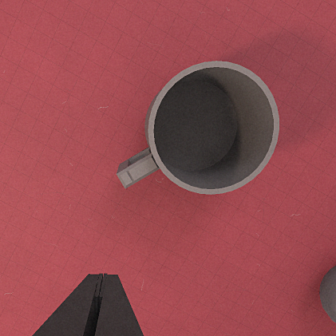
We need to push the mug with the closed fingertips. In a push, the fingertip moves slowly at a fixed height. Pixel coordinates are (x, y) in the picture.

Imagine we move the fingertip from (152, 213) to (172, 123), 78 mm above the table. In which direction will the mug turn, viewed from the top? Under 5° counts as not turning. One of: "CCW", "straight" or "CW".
CW
